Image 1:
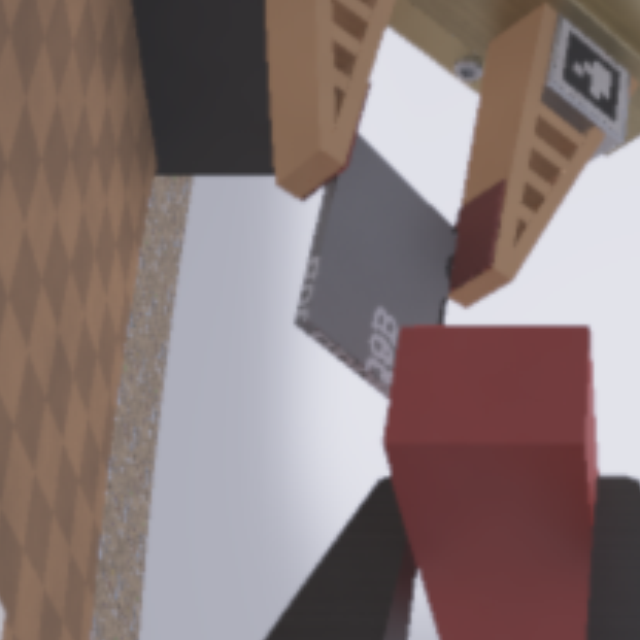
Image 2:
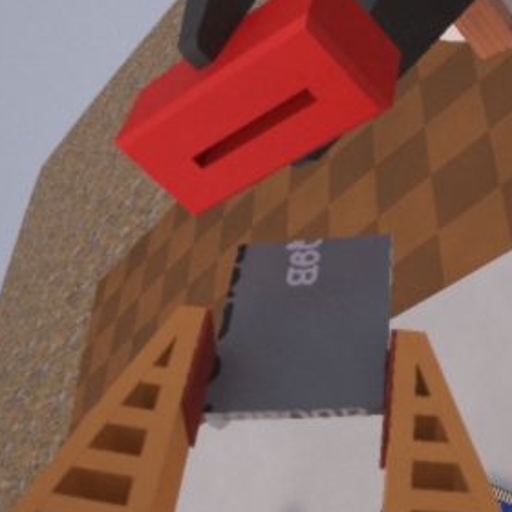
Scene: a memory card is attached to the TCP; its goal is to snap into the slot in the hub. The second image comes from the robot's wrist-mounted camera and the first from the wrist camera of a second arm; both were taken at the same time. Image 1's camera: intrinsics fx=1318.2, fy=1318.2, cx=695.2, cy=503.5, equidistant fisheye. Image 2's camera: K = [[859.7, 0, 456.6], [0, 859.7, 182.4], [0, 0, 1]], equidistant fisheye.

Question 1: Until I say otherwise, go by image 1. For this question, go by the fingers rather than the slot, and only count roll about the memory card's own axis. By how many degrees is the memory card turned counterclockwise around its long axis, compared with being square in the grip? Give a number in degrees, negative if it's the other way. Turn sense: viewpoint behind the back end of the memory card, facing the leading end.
12
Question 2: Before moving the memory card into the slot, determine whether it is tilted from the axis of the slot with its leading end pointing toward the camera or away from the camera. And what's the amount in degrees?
away, 4°
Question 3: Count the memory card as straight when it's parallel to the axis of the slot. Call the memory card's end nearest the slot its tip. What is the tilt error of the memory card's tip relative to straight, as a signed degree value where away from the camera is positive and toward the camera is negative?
+4°
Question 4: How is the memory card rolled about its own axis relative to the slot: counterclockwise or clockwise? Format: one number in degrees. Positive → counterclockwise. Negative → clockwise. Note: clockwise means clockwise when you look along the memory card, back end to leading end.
-29
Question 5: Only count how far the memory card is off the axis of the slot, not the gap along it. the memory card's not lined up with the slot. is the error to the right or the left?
to the left
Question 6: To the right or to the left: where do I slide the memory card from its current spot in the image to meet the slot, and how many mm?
To the right, 17.2 mm
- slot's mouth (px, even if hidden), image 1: [505, 433]
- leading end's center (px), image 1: [365, 375]
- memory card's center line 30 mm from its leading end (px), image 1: [398, 191]
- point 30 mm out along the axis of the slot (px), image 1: [523, 246]
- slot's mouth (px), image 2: [251, 130]
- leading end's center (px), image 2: [315, 243]
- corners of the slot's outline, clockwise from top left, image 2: [190, 158], [306, 87], [318, 100], [202, 169]
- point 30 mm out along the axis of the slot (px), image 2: [203, 279]
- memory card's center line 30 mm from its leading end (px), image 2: [293, 402]
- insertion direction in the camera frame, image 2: [0.03, -0.67, 0.74]
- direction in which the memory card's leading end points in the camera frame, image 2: [-0.02, -0.63, 0.77]
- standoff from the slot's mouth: 8.9 mm
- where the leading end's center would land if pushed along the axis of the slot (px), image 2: [323, 203]
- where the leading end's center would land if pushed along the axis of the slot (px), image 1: [355, 435]
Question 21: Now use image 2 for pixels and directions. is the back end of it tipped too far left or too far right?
right
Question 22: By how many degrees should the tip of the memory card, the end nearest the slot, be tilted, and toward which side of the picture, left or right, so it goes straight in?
2° to the right
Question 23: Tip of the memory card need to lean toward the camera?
Yes
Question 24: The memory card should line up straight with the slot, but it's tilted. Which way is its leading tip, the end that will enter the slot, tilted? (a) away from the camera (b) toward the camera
a
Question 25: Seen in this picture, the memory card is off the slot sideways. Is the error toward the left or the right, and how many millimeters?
Toward the right, 13.9 mm
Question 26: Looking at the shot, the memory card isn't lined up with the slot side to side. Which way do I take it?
Left
